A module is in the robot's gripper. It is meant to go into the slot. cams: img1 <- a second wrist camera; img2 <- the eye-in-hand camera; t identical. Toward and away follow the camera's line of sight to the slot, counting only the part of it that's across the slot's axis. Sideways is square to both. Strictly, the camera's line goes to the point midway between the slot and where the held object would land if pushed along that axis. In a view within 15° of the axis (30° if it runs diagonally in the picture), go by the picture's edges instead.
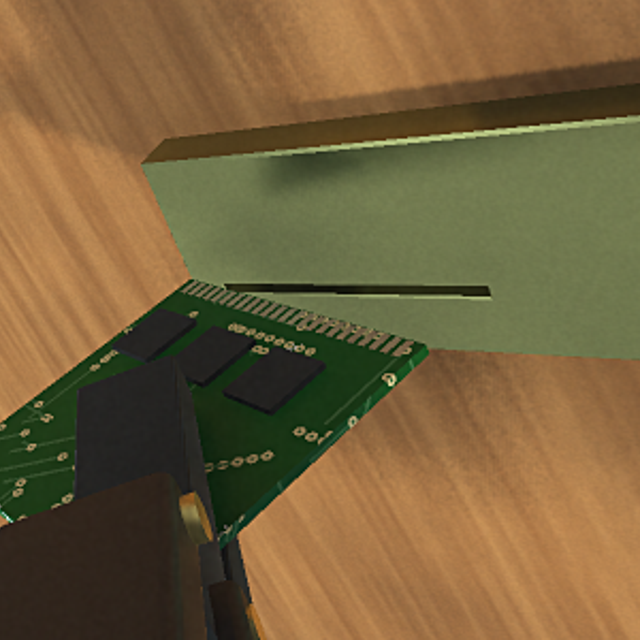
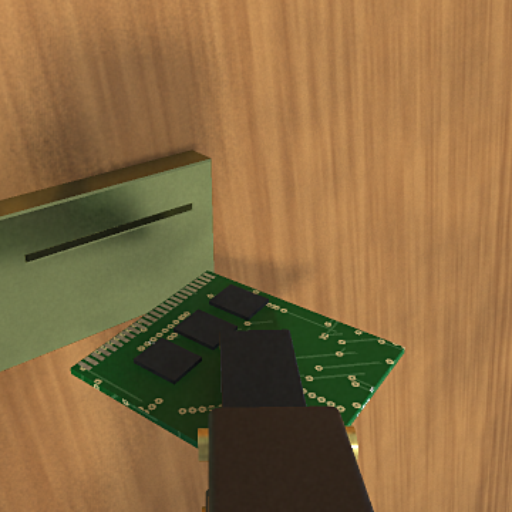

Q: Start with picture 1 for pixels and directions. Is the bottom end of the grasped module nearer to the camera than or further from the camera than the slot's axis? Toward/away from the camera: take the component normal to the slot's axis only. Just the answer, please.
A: Nearer
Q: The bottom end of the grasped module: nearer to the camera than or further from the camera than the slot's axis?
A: Nearer
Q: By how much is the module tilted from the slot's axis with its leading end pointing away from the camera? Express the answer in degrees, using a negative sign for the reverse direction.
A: -10
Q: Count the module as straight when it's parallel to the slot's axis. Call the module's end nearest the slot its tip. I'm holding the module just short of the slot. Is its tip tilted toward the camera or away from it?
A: Toward the camera.
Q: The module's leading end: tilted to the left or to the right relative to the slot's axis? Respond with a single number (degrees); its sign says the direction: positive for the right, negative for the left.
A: 14
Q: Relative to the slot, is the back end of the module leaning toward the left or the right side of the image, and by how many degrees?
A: Toward the left side, 14 degrees
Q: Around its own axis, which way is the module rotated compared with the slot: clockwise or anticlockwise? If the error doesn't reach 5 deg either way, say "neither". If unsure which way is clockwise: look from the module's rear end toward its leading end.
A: neither
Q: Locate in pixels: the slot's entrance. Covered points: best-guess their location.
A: [343, 290]
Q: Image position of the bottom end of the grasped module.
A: [294, 310]
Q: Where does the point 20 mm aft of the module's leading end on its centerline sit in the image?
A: [206, 383]
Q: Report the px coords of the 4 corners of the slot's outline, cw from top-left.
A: [223, 284], [485, 287], [488, 297], [227, 293]
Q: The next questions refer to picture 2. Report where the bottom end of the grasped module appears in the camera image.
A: [146, 316]
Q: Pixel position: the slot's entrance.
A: [115, 231]
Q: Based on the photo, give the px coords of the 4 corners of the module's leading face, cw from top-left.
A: [71, 366], [205, 271], [205, 276], [72, 372]
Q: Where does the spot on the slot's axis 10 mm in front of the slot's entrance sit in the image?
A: [134, 244]
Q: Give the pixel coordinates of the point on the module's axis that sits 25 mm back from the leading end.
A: [230, 355]
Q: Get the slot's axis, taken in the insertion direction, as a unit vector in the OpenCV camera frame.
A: [-0.55, -0.27, 0.79]
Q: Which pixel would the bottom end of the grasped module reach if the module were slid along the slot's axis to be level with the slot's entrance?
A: [103, 279]
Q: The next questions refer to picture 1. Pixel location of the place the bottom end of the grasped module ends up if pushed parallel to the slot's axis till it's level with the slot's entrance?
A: [346, 230]
